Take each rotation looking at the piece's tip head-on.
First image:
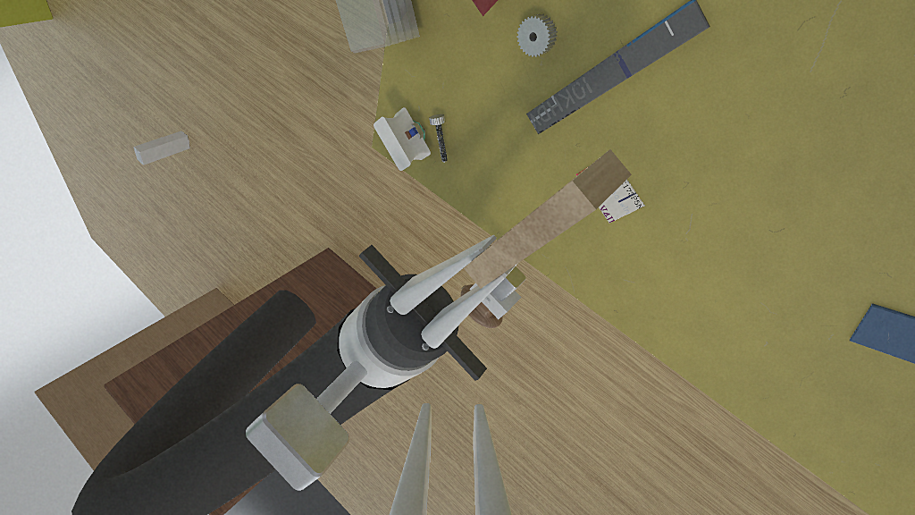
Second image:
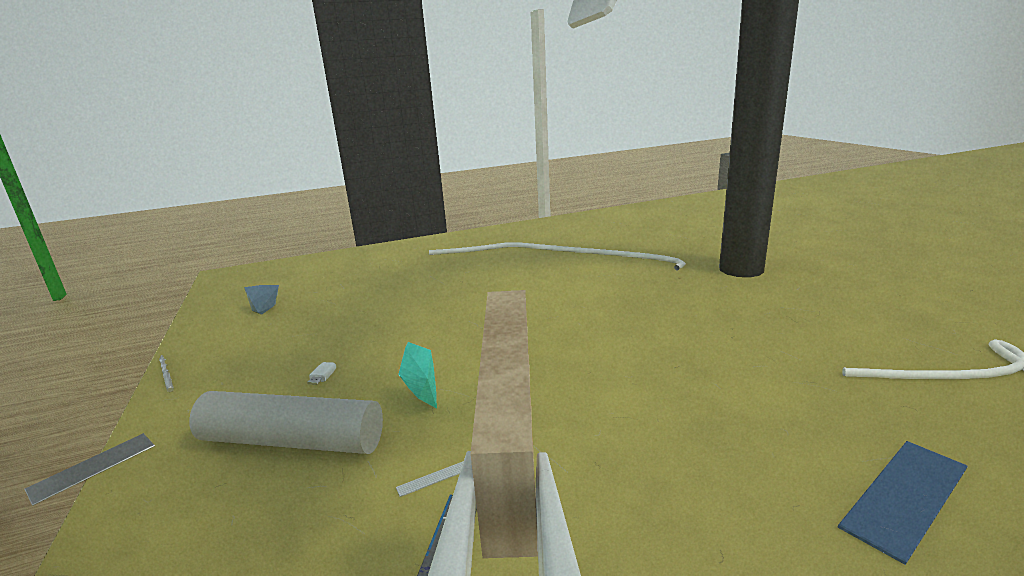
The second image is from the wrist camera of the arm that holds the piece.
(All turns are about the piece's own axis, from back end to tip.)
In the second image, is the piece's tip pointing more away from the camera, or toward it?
away

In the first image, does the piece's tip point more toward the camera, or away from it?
toward

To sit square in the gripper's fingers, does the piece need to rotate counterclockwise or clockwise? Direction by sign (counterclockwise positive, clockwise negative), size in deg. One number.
+4
